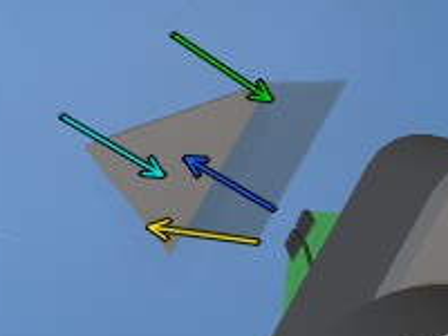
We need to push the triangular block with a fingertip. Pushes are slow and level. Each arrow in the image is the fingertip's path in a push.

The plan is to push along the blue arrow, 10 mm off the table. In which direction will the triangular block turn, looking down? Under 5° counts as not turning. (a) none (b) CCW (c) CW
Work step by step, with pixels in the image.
The push goes from (273, 209) to (186, 158).
In the image, it goes mostly left.
The center of mass is at (177, 156).
The push's line passes through the center of mass.
Pushing left, through the center of mass, slides it with almost no turn.
Answer: a
